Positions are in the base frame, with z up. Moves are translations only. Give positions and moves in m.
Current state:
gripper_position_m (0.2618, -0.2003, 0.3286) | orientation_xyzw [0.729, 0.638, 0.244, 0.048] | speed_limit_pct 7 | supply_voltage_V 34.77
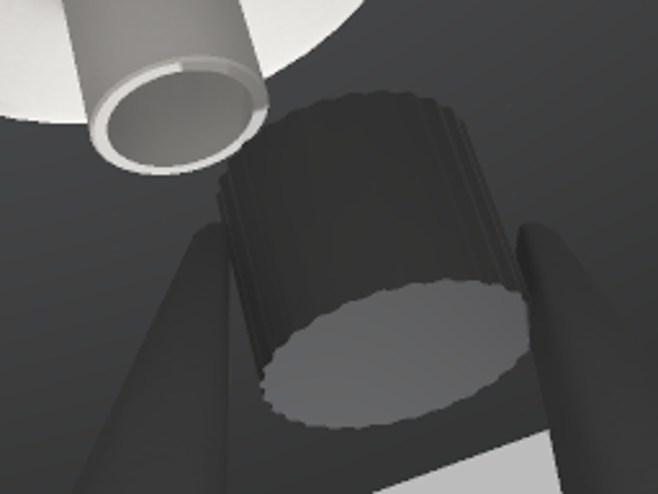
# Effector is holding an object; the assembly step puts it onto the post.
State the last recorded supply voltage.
34.77 V
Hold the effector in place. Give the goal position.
(0.2618, -0.2003, 0.3286)
